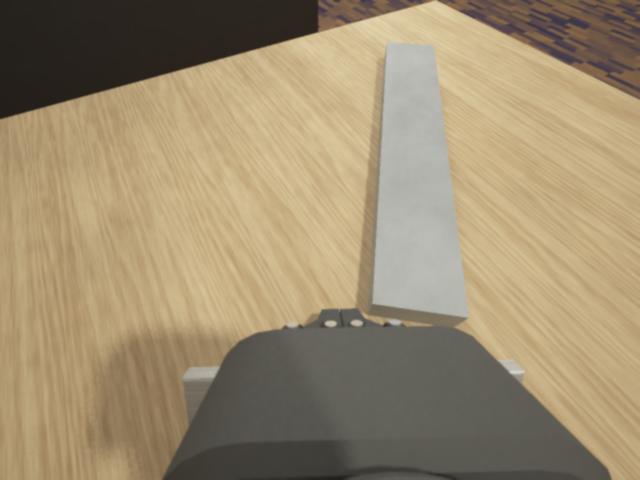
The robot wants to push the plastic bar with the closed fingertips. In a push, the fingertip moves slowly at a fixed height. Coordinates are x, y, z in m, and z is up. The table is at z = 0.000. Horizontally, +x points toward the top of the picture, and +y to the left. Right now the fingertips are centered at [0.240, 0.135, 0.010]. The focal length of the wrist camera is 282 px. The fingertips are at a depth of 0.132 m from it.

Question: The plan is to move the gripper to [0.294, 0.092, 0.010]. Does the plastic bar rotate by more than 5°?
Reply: Yes.

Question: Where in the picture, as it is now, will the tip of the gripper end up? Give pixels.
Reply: [411, 225]

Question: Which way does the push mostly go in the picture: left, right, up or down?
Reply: up

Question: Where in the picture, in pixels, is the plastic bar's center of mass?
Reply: [410, 141]

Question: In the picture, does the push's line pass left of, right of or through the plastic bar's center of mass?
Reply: Right of it
